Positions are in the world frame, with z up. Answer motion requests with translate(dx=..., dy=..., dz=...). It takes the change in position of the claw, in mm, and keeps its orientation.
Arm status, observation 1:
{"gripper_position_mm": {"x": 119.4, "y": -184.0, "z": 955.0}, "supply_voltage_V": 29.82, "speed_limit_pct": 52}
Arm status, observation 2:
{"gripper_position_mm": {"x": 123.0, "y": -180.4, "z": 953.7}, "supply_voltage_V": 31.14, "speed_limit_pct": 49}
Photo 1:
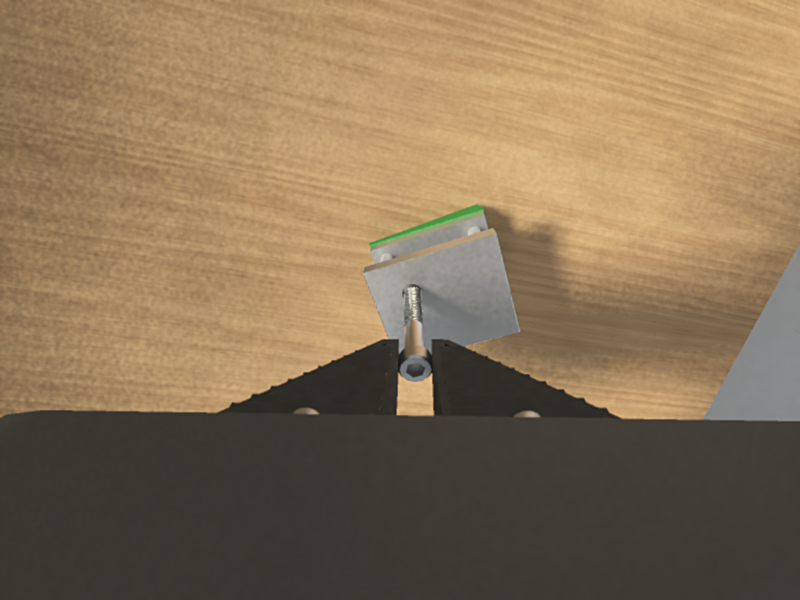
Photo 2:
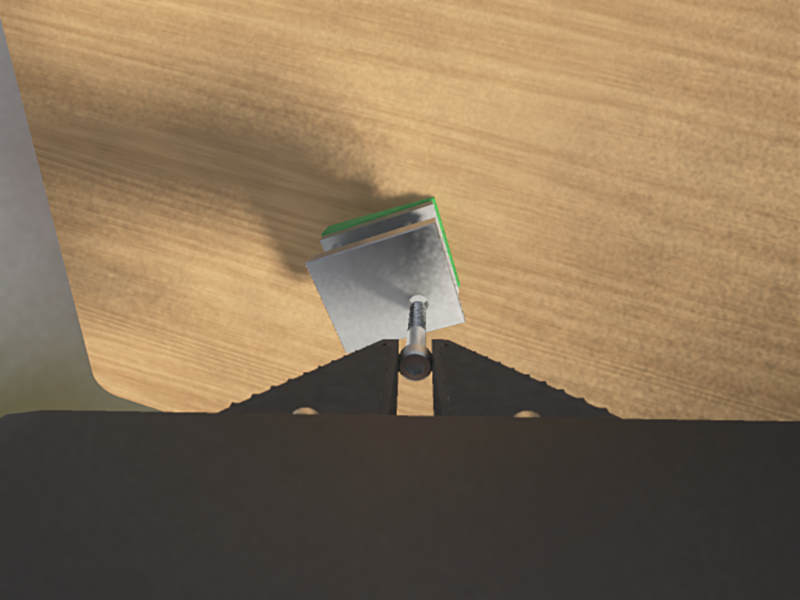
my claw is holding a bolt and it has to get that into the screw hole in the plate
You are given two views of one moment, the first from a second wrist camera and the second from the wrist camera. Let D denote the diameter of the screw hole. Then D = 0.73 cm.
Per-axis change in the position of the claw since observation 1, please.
{"x": 3.6, "y": 3.6, "z": -1.3}
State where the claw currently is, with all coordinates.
{"x": 123.0, "y": -180.4, "z": 953.7}
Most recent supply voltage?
31.14 V
